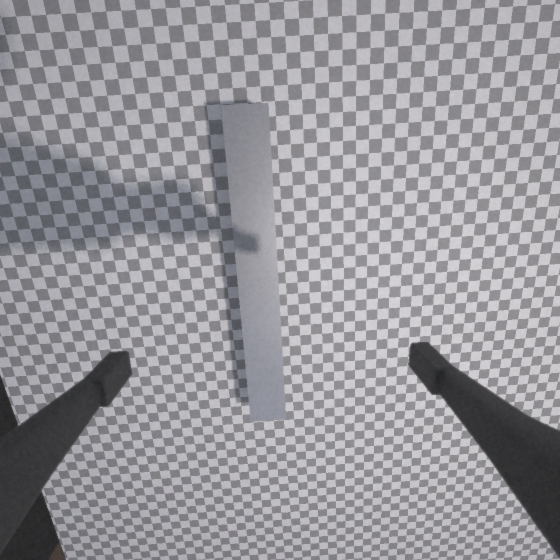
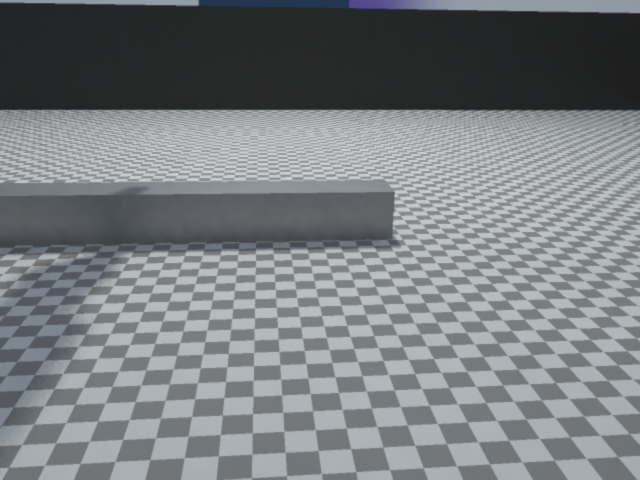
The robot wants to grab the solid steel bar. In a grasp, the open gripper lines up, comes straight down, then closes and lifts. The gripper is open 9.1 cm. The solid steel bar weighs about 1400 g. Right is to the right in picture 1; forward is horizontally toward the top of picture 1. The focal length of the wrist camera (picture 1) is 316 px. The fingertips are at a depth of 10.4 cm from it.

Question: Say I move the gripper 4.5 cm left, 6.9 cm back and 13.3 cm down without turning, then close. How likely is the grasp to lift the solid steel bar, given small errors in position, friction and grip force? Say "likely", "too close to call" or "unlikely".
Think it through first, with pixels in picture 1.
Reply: Open fingertips: [155, 351] and [271, 348]
Their height above the table: 1.2 cm
Way in: a finger hits the solid steel bar at [279, 353].
Answer: unlikely

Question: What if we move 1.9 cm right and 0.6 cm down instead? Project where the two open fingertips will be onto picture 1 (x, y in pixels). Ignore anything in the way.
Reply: [193, 353] and [452, 345]

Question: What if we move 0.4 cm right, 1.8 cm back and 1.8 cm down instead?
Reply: [167, 378] and [394, 371]

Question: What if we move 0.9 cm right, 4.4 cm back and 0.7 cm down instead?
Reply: [178, 453] and [410, 444]

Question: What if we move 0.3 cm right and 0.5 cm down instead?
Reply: [147, 354] and [411, 346]

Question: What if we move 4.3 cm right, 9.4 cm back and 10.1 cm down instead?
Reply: [267, 403] and [392, 398]

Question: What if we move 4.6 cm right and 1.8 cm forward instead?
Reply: [271, 307] and [554, 300]

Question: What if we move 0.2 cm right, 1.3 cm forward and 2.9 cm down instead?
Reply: [161, 296] and [385, 290]
